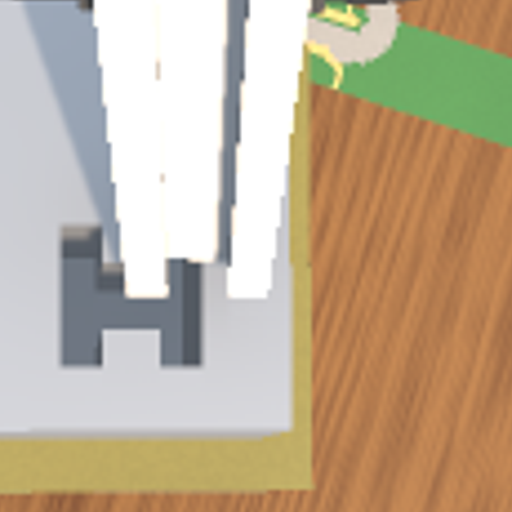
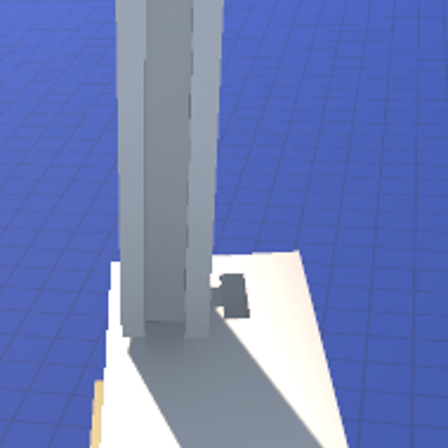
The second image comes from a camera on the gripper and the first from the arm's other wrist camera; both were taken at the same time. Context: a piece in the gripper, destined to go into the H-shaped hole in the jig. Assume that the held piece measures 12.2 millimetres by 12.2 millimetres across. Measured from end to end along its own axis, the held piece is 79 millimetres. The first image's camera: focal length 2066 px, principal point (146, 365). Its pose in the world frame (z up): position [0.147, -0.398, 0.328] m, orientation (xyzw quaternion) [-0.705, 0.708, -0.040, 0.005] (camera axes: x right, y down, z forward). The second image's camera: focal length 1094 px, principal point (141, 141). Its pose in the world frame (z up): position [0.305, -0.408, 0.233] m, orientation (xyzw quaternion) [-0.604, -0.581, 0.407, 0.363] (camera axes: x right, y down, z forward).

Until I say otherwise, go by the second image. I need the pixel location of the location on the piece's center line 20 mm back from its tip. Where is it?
(166, 200)

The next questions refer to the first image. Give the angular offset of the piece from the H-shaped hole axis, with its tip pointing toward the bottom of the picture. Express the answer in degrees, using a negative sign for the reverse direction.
9

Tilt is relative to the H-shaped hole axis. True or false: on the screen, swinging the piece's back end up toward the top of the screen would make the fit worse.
True

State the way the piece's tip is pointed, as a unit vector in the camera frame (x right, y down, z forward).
[0.02, 0.22, 0.97]

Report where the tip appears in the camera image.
(198, 232)

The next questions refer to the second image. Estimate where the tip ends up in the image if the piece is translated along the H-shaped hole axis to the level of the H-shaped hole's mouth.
(165, 320)

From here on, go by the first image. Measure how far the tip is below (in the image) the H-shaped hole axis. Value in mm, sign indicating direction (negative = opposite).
-5.6

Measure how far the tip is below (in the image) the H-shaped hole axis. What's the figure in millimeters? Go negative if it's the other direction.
-5.6

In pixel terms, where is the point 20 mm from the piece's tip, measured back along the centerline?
(199, 160)

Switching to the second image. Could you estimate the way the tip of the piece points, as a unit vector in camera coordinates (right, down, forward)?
[0.00, 0.84, 0.55]

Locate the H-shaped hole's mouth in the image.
(204, 297)

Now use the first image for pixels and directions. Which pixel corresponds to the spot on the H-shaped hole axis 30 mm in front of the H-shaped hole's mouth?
(148, 257)

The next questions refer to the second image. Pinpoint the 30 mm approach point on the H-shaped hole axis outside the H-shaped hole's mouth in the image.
(194, 112)

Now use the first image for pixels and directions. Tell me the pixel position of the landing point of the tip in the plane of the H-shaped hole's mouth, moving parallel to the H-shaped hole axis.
(197, 234)

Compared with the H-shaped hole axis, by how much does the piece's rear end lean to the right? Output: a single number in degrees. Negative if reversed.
-4

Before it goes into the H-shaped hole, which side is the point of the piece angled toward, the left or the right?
It's angled toward the right.

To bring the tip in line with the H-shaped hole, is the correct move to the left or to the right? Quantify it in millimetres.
5.9 mm left

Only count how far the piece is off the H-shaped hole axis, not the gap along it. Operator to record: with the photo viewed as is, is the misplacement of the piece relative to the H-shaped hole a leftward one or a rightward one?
Rightward

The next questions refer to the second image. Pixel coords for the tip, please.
(165, 311)

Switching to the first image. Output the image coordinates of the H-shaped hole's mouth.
(131, 296)

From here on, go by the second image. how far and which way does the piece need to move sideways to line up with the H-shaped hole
5.9 mm right

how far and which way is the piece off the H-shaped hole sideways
5.9 mm left

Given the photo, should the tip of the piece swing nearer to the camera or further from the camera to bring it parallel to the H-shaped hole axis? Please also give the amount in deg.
9 degrees nearer

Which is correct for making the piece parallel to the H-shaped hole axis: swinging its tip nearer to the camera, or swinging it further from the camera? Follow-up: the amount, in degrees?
9 degrees nearer
